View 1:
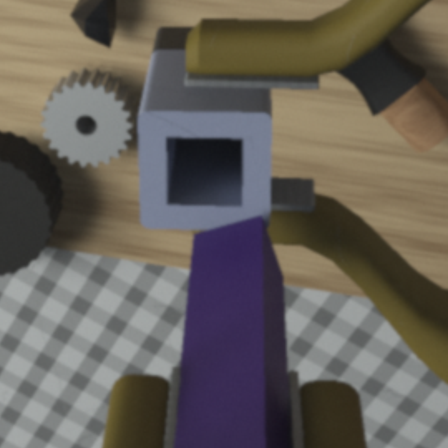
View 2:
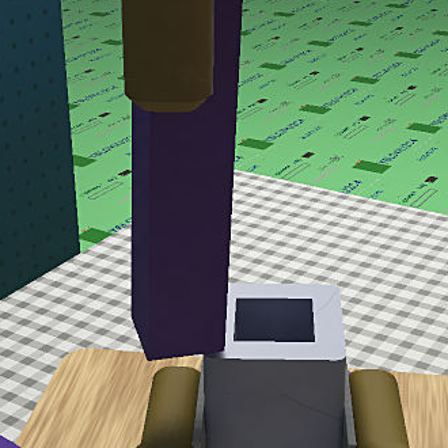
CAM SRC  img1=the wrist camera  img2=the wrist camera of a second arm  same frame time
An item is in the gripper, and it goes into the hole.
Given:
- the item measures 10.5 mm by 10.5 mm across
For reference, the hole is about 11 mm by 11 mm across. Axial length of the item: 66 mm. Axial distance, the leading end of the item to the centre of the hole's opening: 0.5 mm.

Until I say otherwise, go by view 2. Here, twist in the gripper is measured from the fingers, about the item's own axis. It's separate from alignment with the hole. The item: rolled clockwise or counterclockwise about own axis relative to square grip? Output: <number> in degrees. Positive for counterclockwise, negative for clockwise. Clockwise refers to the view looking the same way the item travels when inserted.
19
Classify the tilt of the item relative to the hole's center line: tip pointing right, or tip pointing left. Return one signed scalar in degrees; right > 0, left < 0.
-4
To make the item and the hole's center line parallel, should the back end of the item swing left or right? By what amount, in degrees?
4° left
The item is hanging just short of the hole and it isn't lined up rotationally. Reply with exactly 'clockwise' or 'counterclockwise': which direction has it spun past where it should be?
counterclockwise
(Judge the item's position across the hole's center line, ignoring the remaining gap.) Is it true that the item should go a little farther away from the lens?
Yes
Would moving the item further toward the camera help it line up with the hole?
No
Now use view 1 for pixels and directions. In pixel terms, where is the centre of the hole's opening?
(204, 172)
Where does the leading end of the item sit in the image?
(238, 254)
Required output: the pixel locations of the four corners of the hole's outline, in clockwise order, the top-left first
(166, 137), (243, 138), (242, 206), (167, 205)
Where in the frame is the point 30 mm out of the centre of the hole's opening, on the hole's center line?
(195, 280)
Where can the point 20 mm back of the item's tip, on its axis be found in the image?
(237, 321)
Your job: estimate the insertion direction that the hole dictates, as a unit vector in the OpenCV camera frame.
[0.11, -0.41, 0.90]
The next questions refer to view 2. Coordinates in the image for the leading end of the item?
(176, 335)
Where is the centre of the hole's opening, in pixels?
(274, 319)
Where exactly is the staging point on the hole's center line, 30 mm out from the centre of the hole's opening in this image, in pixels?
(274, 119)
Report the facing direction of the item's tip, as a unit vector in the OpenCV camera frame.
[-0.03, 0.89, 0.45]
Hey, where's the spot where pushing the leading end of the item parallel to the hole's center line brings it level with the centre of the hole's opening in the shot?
(176, 338)
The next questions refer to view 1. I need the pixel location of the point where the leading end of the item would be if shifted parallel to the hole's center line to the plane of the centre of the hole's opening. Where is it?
(238, 252)
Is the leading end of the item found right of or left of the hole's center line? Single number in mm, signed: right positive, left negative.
5.6
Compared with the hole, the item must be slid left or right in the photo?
Left
